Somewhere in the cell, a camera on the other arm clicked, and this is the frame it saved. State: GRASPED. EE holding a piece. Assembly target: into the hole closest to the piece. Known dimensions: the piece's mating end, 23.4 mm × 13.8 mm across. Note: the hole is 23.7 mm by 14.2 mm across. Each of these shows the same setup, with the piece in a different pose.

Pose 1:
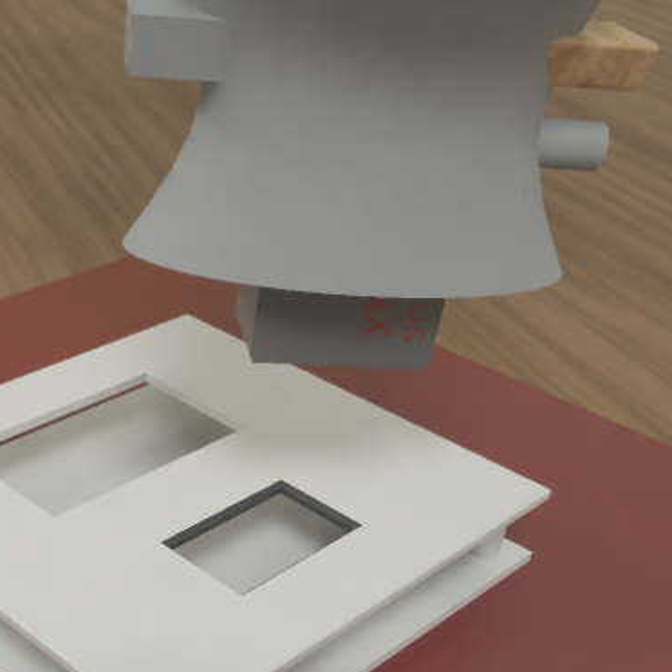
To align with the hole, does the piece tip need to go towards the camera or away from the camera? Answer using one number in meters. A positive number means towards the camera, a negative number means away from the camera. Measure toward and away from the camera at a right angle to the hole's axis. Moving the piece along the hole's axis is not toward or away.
0.007

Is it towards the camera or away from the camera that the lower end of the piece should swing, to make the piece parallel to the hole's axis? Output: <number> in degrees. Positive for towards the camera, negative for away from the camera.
-3

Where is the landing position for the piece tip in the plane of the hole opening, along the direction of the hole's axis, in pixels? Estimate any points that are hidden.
(303, 509)

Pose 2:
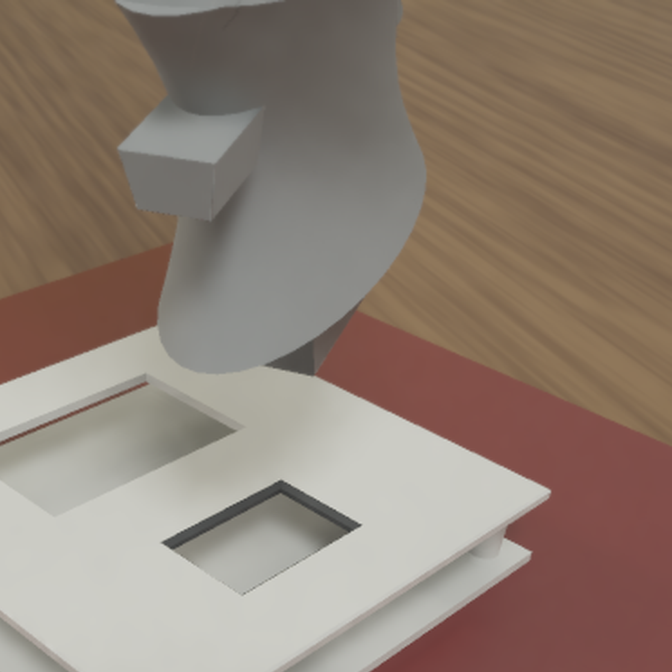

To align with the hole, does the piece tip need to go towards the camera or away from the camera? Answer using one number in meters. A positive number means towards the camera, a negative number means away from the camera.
0.010

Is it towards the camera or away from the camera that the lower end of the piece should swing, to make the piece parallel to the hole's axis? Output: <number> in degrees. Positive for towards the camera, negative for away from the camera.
12

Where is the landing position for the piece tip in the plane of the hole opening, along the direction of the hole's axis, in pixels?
(276, 498)

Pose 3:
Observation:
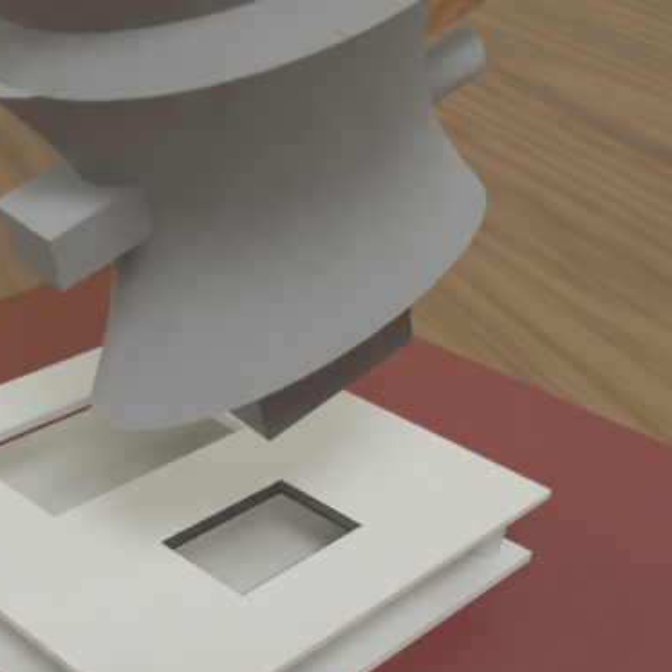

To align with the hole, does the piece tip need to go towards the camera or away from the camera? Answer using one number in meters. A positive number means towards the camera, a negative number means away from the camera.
-0.003

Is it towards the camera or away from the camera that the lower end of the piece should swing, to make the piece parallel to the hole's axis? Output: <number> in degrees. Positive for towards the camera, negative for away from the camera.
15

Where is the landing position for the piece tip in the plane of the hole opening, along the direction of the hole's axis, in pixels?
(280, 546)

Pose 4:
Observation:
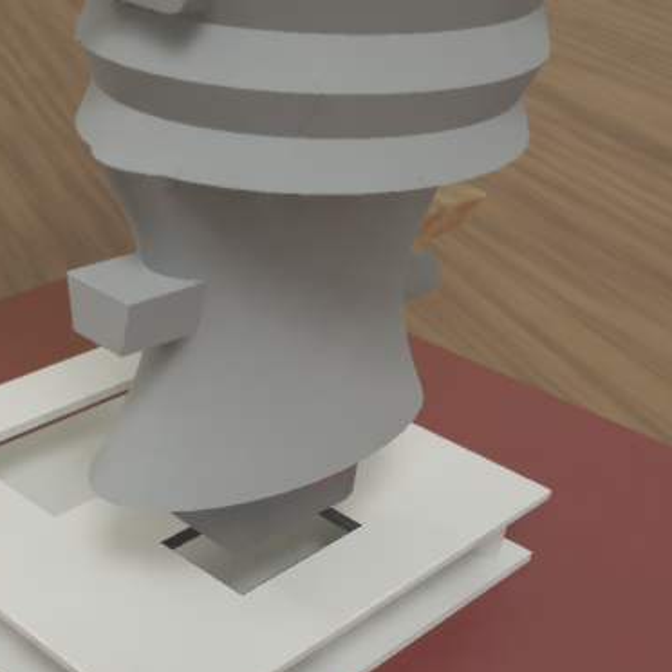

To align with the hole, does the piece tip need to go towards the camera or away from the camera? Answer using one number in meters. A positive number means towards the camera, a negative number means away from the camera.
-0.001

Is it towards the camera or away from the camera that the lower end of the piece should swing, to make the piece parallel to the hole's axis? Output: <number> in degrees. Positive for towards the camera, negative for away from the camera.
-1

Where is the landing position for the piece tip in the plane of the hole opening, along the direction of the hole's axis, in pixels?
(253, 538)

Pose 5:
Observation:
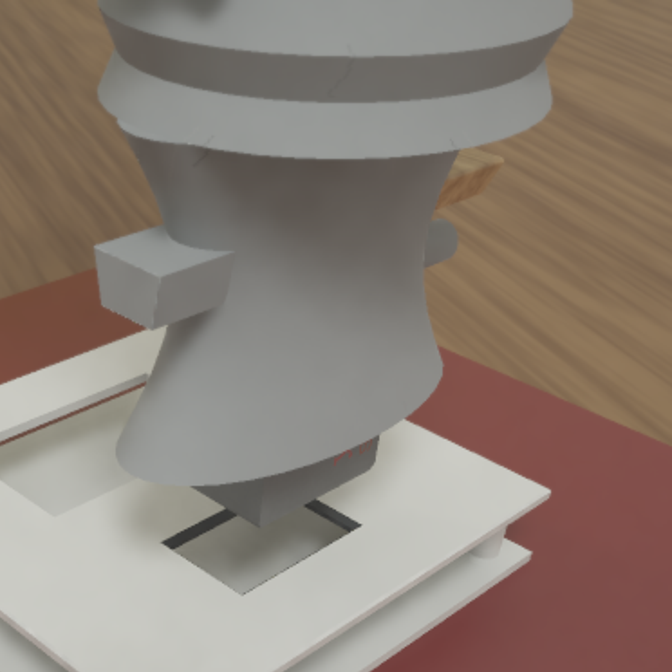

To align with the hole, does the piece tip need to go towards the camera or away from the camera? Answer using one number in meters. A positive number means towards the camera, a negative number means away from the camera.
0.001

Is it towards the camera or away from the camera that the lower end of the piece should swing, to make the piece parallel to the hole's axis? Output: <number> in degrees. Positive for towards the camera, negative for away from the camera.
0

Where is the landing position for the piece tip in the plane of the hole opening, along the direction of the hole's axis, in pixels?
(274, 529)

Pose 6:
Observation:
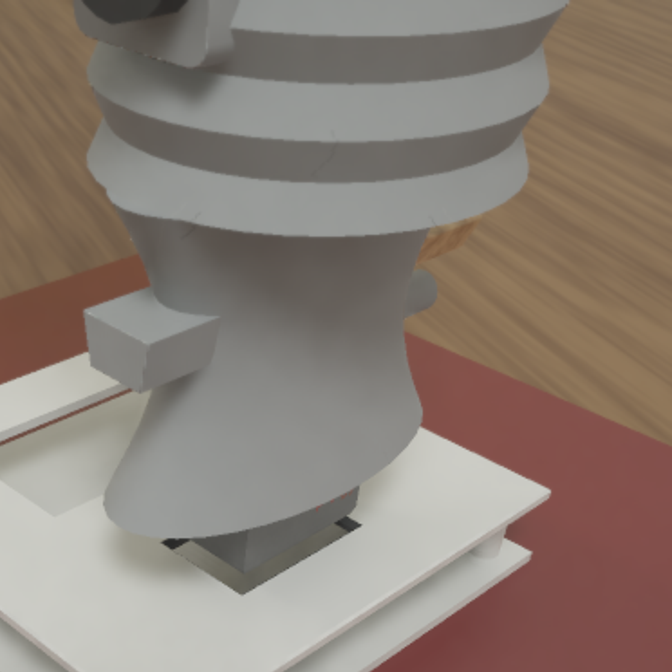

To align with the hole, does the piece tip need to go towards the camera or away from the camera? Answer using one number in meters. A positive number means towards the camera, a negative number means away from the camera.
0.000

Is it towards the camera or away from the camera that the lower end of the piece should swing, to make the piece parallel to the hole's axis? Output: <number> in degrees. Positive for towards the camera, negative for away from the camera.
0

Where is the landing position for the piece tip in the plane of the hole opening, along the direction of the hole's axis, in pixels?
(262, 533)
